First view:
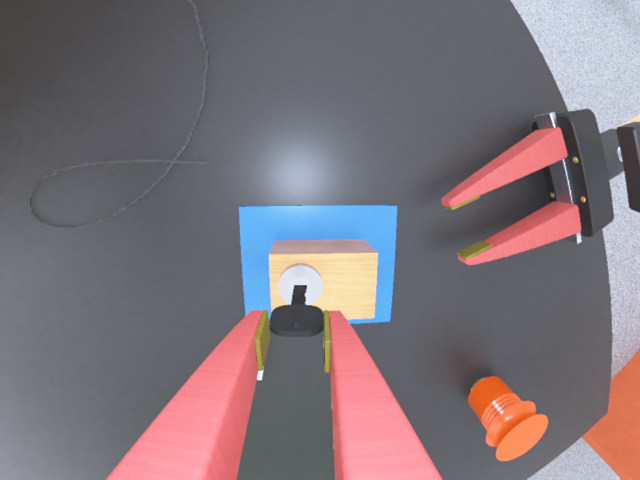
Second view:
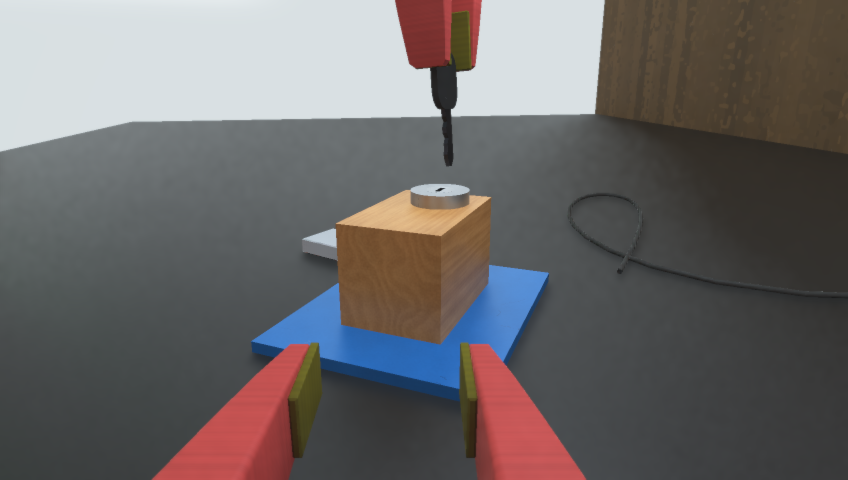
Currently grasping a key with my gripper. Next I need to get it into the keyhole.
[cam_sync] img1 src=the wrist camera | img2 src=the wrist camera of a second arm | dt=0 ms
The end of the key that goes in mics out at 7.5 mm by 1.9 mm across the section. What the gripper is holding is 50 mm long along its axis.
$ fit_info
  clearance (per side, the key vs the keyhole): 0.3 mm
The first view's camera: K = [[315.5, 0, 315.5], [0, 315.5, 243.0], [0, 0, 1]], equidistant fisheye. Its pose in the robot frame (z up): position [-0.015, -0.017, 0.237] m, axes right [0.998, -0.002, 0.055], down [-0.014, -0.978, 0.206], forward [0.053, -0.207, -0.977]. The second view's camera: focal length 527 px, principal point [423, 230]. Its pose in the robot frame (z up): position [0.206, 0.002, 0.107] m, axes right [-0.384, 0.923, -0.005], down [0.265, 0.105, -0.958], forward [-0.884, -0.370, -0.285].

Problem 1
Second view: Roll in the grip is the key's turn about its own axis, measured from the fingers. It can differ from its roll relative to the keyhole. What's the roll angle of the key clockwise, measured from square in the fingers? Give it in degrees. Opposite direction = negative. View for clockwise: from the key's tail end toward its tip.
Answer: 0

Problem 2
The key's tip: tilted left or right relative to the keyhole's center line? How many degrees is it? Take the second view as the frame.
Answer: right, 4°

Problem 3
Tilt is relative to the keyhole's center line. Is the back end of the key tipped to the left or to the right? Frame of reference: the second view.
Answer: left

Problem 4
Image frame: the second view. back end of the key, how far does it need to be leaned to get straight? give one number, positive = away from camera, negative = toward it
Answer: -5°

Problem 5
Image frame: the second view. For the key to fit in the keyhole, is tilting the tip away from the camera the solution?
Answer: Yes

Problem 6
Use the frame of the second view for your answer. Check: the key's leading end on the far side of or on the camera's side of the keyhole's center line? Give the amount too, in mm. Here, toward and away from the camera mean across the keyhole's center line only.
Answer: camera's side, 1 mm

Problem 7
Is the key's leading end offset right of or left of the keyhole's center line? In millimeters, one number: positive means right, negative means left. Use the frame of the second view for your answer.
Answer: 4
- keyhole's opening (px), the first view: [300, 286]
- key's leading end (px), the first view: [300, 286]
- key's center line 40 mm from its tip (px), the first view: [296, 322]
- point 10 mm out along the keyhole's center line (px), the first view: [300, 292]
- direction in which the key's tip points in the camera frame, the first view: [0.00, -0.29, 0.96]
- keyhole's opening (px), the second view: [440, 189]
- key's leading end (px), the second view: [449, 166]
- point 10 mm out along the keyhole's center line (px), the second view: [440, 168]
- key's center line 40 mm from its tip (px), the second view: [444, 73]
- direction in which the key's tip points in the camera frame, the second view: [0.06, 0.98, 0.20]
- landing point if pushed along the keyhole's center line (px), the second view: [448, 190]
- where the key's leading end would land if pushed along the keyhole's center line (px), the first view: [300, 280]
